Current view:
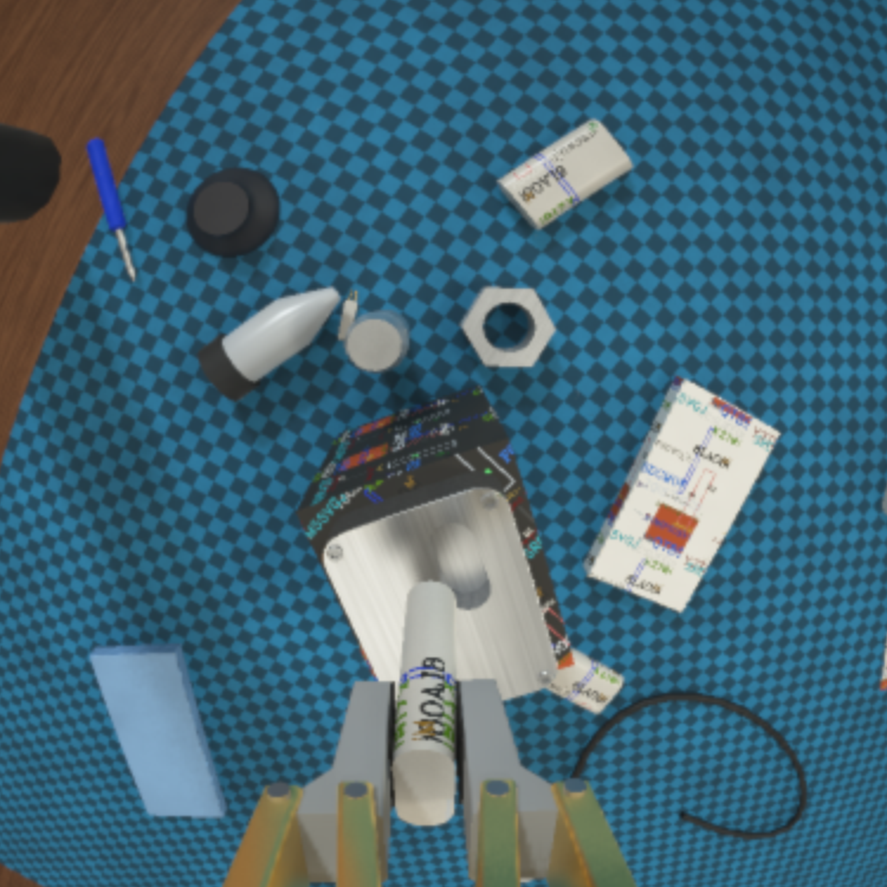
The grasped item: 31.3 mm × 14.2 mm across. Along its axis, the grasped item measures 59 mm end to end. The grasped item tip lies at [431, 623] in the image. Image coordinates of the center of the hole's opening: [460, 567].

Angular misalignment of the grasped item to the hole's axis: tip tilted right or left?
Right

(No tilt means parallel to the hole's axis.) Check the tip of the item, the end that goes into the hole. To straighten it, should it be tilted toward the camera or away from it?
Away from it

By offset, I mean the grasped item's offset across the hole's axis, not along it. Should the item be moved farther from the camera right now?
No

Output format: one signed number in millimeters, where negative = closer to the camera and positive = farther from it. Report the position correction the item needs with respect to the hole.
-4.4

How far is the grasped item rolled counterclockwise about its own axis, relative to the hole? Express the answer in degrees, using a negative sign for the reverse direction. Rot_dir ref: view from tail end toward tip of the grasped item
-18.8

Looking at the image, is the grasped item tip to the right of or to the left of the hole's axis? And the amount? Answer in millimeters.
10.0 mm left

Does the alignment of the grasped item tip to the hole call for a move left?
No
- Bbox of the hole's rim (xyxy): [428, 523, 490, 609]
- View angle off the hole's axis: 24.5 degrees
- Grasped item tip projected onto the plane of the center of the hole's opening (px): [430, 581]
